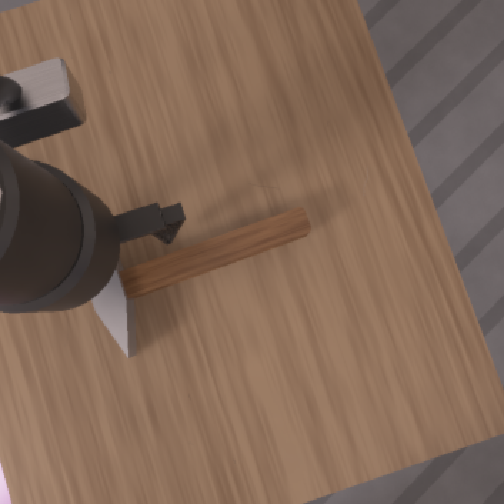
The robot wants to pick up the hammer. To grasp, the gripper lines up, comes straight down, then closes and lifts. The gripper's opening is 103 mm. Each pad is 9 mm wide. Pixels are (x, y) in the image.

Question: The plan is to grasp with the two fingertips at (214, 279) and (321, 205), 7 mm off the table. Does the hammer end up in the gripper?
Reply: No
